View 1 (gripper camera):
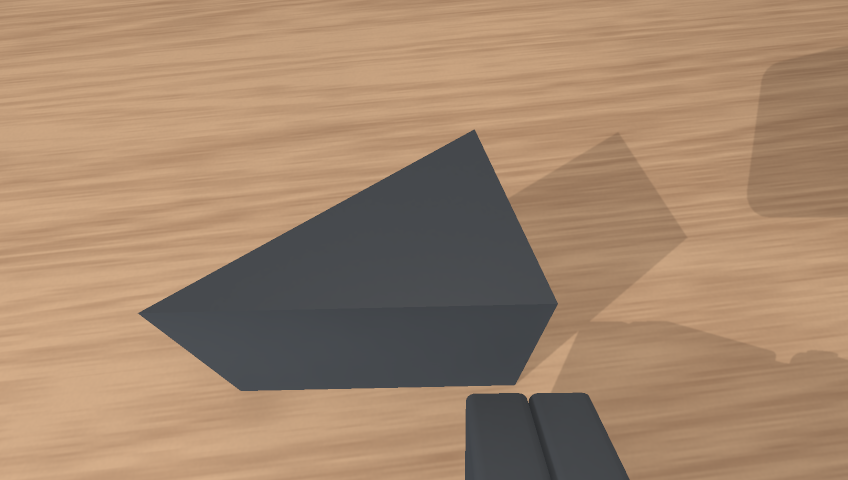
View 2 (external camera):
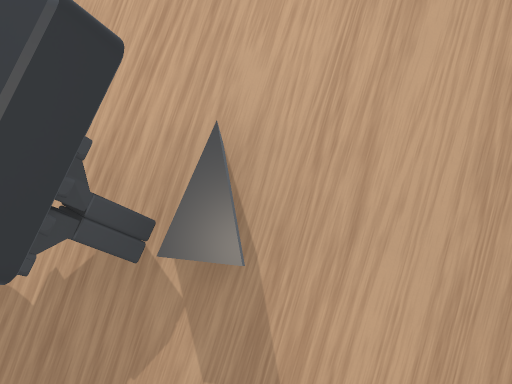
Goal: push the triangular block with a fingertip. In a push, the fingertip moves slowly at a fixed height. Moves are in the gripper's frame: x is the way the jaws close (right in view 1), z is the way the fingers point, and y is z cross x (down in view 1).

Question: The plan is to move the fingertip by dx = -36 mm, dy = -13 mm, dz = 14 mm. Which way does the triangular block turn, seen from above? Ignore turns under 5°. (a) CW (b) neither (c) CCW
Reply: a

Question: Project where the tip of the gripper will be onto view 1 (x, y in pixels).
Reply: [301, 343]

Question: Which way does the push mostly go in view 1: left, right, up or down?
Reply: left
